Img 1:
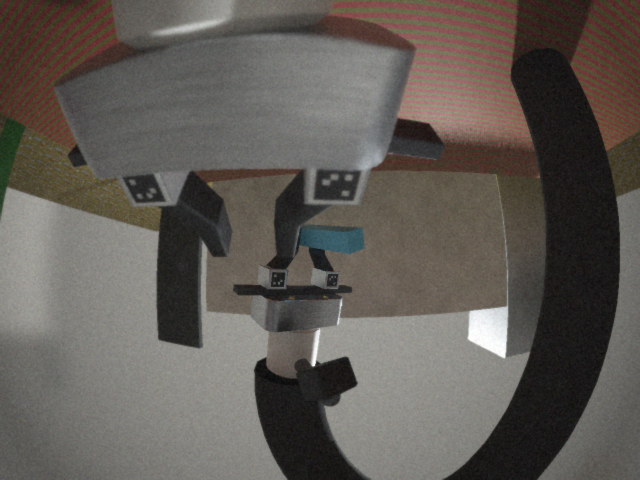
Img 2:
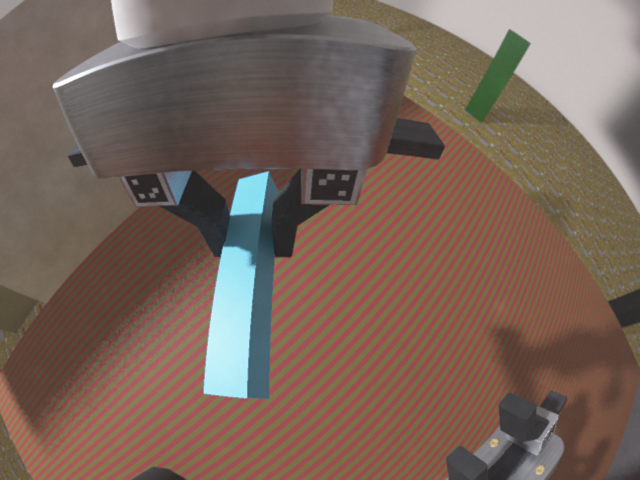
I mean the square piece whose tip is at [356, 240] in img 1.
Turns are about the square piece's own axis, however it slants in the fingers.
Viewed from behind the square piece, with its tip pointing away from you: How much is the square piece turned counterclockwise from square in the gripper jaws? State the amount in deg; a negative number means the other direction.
-19.2
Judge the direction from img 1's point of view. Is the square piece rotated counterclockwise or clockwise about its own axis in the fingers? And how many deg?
19.2° counterclockwise
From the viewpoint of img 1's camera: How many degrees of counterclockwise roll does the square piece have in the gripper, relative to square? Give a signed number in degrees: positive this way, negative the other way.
19.2
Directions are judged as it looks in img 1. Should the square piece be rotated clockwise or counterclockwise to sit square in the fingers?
clockwise
